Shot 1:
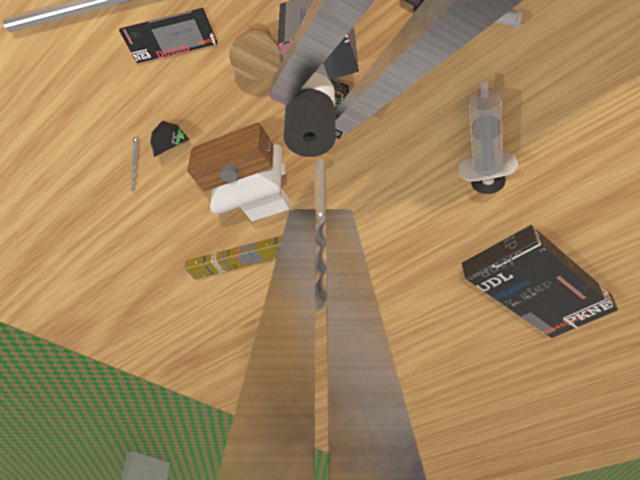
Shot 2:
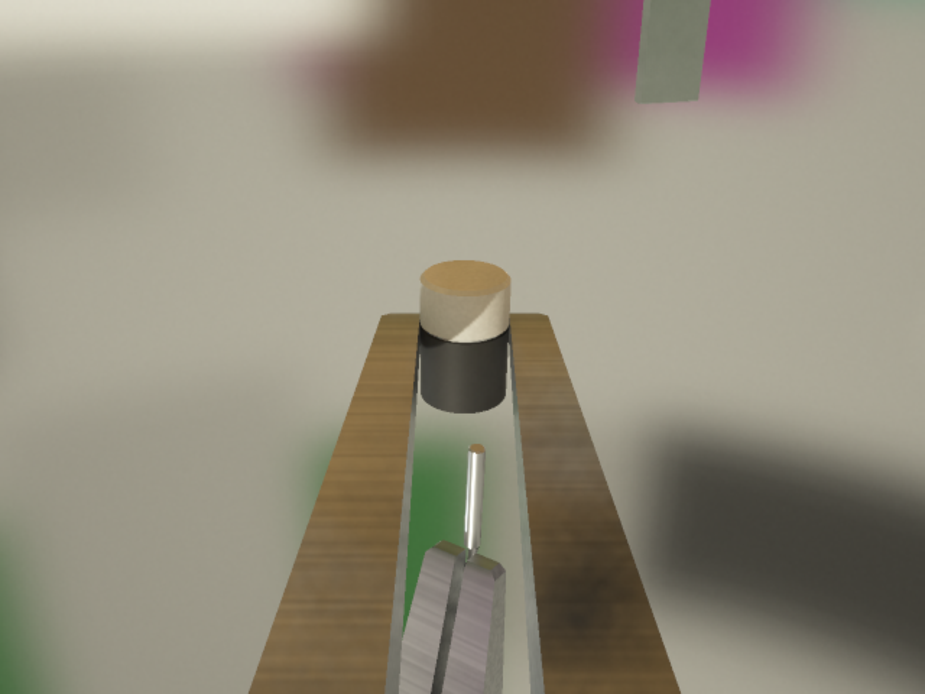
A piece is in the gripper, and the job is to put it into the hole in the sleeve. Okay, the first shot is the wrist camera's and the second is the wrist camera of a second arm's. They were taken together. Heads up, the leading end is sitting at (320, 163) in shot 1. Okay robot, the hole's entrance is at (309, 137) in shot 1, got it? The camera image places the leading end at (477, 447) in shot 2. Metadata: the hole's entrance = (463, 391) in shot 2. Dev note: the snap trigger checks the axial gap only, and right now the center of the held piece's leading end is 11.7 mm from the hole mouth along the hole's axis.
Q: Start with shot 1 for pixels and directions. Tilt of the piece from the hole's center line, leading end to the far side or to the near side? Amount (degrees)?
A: 2° to the far side
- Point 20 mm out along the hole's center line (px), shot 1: (309, 181)
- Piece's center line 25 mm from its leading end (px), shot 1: (320, 222)
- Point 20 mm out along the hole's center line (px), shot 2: (461, 477)
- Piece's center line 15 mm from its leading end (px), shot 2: (473, 510)
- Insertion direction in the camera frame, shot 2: [0.02, -0.89, -0.45]
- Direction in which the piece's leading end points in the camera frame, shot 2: [0.04, -0.91, -0.42]
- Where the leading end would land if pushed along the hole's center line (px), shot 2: (478, 395)
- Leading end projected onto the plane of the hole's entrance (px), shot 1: (320, 137)
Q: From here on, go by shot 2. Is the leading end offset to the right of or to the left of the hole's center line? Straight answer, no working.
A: Right
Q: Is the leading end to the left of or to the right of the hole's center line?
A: Right
